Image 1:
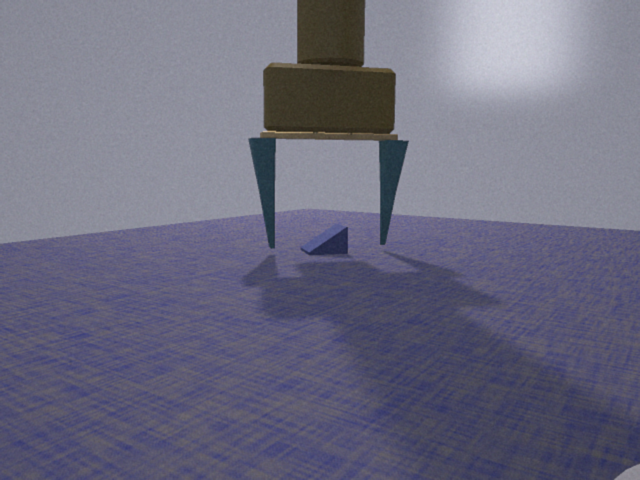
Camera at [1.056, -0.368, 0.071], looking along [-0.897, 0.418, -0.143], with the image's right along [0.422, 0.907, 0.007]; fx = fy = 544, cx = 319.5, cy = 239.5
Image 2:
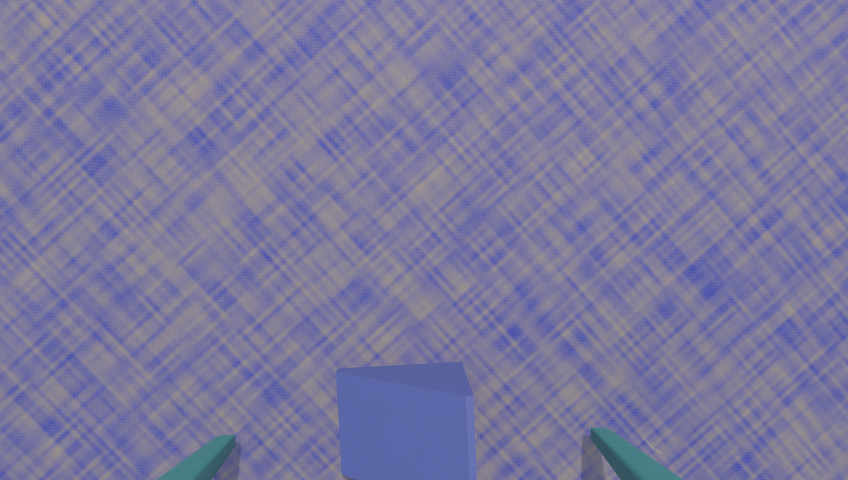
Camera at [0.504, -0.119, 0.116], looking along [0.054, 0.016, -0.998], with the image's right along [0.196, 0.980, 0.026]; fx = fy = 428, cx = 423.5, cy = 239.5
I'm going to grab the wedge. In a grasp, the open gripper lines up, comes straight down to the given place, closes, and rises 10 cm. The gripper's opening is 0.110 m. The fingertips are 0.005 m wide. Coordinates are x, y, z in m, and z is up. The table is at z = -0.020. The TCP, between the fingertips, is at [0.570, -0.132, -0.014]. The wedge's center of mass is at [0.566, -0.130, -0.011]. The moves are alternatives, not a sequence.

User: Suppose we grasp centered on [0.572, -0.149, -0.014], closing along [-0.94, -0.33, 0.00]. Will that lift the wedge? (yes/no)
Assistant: no

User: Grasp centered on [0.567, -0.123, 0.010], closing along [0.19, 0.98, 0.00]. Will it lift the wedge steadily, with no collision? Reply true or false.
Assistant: false

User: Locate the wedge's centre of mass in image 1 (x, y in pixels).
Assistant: [328, 242]
